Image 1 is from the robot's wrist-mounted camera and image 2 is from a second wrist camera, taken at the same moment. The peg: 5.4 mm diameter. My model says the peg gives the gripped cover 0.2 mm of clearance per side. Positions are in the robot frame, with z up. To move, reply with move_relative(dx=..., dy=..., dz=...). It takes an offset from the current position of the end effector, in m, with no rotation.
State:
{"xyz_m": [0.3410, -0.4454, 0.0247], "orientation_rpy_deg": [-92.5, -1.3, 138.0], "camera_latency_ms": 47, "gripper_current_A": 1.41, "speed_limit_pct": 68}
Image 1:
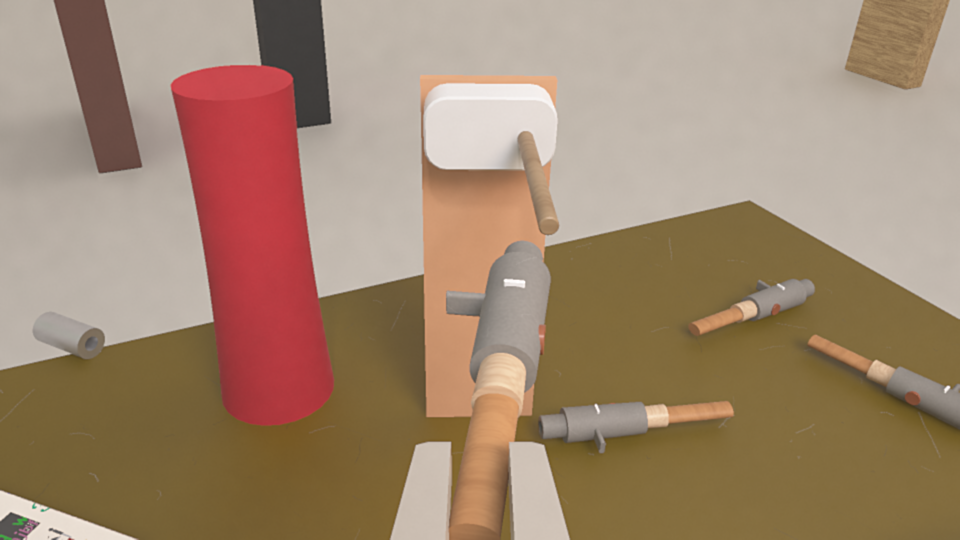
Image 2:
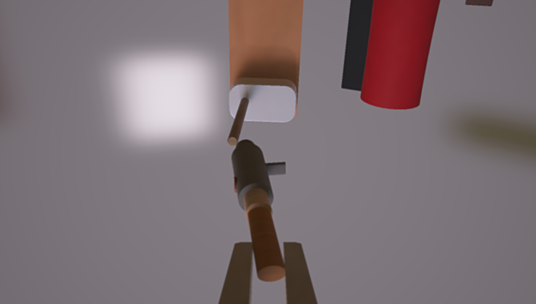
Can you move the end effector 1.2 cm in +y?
move_relative(dx=0.0000, dy=0.0120, dz=0.0000)
